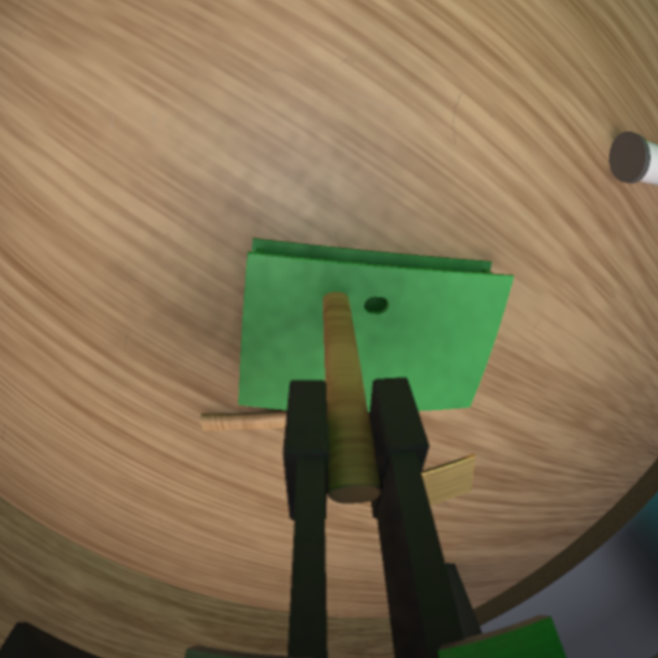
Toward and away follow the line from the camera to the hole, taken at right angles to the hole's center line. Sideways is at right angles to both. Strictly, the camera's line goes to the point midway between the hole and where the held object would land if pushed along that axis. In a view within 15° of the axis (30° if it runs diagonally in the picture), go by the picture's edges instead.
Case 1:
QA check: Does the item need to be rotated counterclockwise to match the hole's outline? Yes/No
No
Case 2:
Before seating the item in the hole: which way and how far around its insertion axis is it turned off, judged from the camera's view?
counterclockwise 8°
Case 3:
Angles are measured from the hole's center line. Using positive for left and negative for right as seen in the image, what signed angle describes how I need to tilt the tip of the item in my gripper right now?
5°
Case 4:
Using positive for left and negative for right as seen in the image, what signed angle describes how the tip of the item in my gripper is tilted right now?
-5°
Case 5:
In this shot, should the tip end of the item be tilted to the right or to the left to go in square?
It should be tilted to the left.
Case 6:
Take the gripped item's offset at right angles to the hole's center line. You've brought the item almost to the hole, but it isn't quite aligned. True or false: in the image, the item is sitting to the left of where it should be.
True
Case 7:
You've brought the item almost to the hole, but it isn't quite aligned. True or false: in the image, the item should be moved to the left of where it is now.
False
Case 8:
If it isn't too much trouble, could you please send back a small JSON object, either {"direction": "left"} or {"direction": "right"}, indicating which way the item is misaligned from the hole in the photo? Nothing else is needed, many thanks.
{"direction": "left"}
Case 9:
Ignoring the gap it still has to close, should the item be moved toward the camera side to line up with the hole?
No
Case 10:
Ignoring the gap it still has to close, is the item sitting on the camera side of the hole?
Yes
